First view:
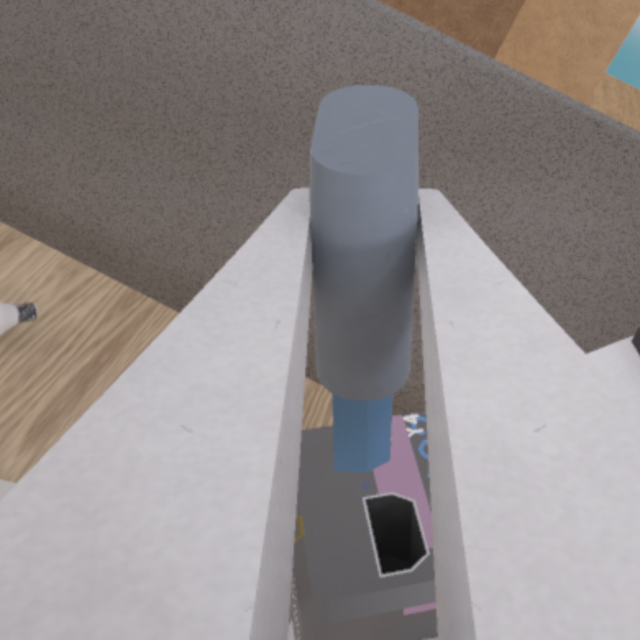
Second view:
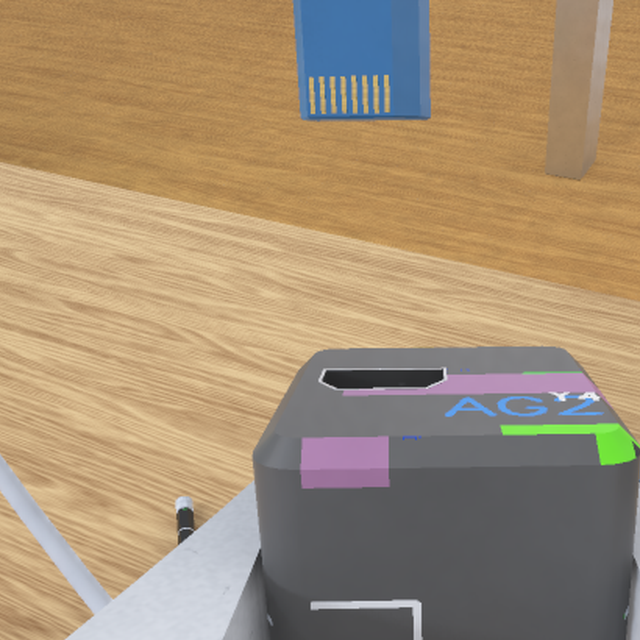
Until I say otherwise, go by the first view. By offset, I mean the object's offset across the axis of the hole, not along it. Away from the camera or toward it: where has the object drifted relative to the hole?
Toward it

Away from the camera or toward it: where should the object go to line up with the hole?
Away from it

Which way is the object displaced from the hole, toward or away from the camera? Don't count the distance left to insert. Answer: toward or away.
toward

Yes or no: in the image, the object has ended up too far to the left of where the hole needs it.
Yes

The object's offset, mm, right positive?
-5.2 mm

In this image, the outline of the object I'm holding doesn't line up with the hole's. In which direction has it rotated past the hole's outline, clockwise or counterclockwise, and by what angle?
Clockwise, 14°.

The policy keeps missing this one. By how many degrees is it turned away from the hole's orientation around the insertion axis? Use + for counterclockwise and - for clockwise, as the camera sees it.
-14°
